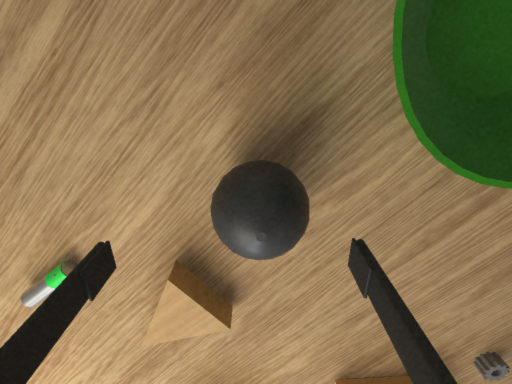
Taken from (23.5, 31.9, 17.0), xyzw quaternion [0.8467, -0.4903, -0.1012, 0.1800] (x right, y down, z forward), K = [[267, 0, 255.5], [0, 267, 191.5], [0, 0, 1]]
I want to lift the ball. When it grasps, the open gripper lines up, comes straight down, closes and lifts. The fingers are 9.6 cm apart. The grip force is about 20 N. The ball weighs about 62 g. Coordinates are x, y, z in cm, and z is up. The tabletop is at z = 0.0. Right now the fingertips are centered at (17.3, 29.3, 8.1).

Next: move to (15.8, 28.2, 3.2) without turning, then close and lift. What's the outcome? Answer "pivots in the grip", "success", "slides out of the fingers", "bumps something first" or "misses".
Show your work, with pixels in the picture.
Open fingertips: (163, 228) and (322, 227)
Their height above the table: 3.2 cm
Way in: clear.
The fingers overlap it by 2.6 cm from their tips.
Width at the pads: 5.6 cm
Once gripped, the pads press on it about 15° from head-on.
Weight: about 62 g
Center of mass: (260, 209), 1.1 cm horizontally from the middle of where it's gripped
The pads can hold that.
Answer: success

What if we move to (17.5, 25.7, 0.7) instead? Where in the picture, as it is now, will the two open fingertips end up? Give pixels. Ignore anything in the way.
(218, 206) and (358, 205)
